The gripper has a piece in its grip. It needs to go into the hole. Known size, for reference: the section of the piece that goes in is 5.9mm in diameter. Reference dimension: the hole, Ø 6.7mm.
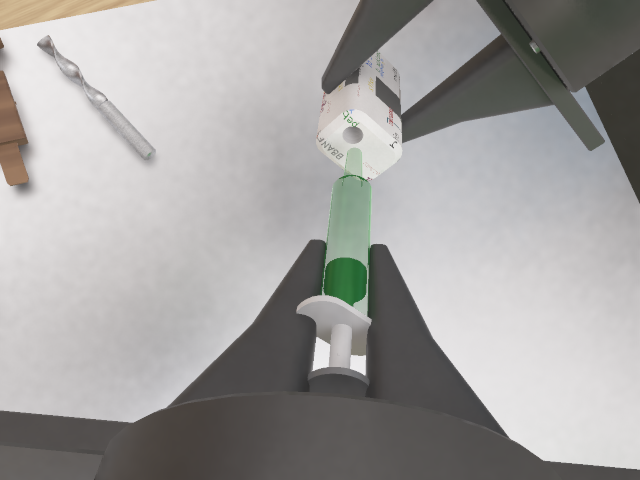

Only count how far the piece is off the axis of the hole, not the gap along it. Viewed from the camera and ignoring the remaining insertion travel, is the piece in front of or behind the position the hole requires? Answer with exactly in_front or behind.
behind
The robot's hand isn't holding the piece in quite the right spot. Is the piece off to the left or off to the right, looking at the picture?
It's off to the right.
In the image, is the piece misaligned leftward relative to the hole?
No
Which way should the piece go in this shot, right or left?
It should go left.
